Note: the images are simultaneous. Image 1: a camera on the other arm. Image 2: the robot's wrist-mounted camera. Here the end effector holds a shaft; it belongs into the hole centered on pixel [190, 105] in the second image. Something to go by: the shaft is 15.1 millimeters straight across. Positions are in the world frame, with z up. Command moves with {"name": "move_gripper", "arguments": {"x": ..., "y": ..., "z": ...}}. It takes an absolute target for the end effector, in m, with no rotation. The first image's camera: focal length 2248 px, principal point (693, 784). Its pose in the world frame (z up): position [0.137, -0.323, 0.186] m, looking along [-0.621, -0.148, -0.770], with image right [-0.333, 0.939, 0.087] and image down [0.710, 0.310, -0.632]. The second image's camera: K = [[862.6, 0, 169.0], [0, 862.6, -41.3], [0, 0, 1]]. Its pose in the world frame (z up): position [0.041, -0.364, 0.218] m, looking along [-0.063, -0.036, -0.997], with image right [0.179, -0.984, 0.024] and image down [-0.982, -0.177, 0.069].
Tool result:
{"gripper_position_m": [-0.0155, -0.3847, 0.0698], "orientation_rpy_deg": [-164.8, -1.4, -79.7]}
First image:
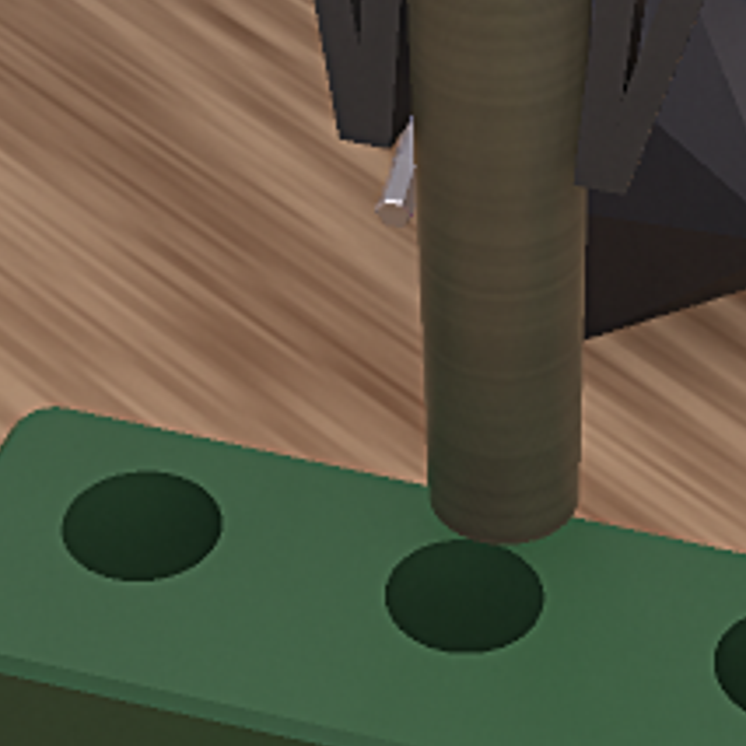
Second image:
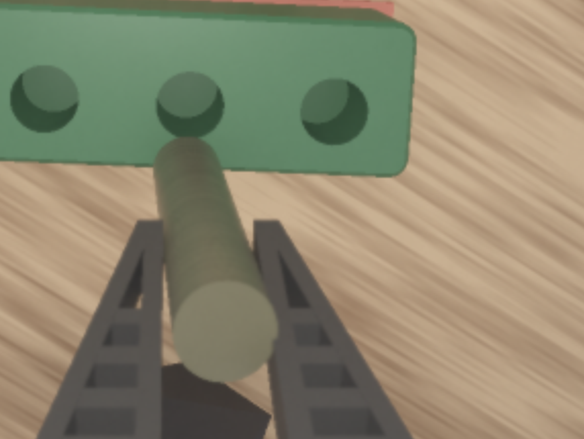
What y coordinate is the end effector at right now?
-0.3847 m
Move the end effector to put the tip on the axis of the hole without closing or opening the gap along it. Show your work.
Now at [-0.0155, -0.3847, 0.0698]
Move by [0.0143, 0.0018, 0.0000]
x: -0.0155 + 0.0143 = -0.0012
y: -0.3847 + 0.0018 = -0.3829
z: 0.0698 + 0.0000 = 0.0698
Answer: {"name": "move_gripper", "arguments": {"x": -0.0012, "y": -0.3829, "z": 0.0698}}
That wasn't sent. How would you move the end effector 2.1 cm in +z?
{"name": "move_gripper", "arguments": {"x": -0.0155, "y": -0.3847, "z": 0.0908}}
